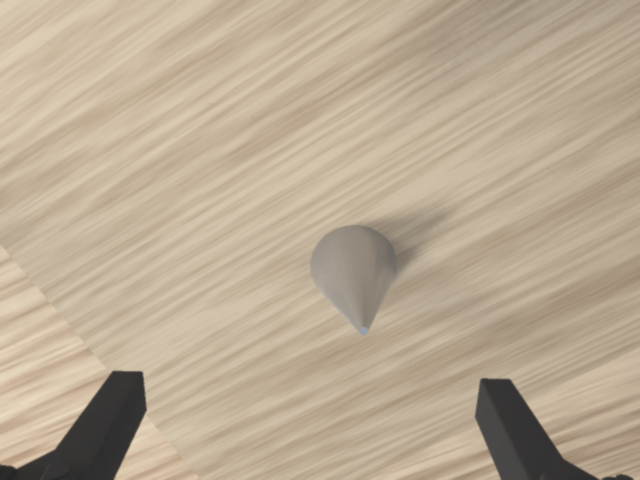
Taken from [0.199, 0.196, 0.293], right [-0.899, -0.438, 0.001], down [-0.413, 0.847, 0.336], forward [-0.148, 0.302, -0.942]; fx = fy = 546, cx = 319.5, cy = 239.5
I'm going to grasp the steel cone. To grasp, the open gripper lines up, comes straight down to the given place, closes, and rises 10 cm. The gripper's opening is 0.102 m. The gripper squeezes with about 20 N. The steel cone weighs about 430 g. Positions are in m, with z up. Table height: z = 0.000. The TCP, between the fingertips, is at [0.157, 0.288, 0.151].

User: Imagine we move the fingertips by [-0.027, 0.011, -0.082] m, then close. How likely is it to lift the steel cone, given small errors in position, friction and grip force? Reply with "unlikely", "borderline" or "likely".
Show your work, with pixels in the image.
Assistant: Open fingertips: [246, 325] and [466, 330]
Their height above the table: 0.069 m
Way in: clear.
The fingers overlap it by 0.008 m from their tips.
Width at the pads: 0.008 m
Once gripped, the pads press on it about 15° from head-on.
Weight: about 430 g
Center of mass: [355, 280], 0.000 m horizontally from the middle of where it's gripped
The pads can hold that.
Answer: likely
